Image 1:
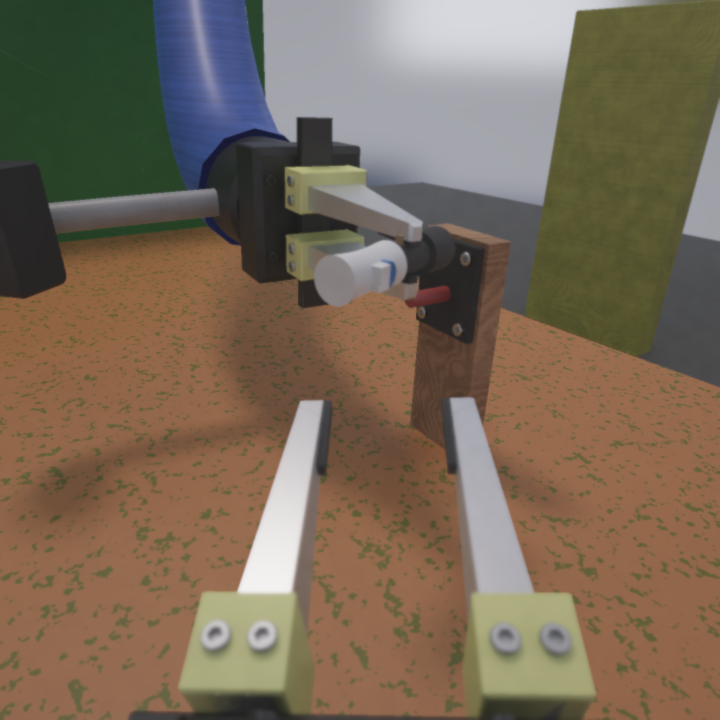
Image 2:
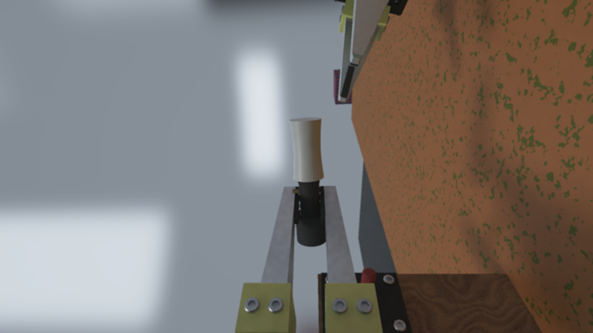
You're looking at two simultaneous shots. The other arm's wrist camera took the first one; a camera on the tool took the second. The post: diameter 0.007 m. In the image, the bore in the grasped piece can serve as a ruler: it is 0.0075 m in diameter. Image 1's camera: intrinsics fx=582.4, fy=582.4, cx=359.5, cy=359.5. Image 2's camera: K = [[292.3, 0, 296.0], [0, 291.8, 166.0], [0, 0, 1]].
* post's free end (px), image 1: (407, 300)
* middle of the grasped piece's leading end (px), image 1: (436, 247)
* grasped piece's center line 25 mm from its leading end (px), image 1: (403, 258)
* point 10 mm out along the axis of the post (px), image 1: (389, 304)
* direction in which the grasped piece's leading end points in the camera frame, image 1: [0.57, -0.30, 0.76]
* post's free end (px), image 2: (369, 272)
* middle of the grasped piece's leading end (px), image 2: (312, 239)
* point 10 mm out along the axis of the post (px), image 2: (370, 259)
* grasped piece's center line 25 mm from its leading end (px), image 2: (309, 197)
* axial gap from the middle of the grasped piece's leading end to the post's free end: 3.2 mm
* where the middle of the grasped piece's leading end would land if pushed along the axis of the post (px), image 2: (312, 242)
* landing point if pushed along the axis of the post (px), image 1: (442, 246)

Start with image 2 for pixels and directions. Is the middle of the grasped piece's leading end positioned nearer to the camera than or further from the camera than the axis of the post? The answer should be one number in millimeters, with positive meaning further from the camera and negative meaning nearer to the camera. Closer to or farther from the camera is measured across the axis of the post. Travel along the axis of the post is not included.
+15.6

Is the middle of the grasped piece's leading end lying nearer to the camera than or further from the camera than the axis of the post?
further

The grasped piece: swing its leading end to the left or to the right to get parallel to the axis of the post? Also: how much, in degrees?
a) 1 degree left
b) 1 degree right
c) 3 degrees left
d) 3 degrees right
c

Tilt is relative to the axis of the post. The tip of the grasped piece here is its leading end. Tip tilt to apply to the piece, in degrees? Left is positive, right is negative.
+3°

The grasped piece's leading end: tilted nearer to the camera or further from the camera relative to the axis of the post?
nearer

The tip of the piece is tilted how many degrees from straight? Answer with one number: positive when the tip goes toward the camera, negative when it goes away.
+20°

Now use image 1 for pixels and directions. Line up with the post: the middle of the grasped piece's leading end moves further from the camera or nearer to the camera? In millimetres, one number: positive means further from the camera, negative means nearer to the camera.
+27.8

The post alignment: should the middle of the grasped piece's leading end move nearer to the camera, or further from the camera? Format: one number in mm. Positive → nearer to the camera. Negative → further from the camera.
-27.8
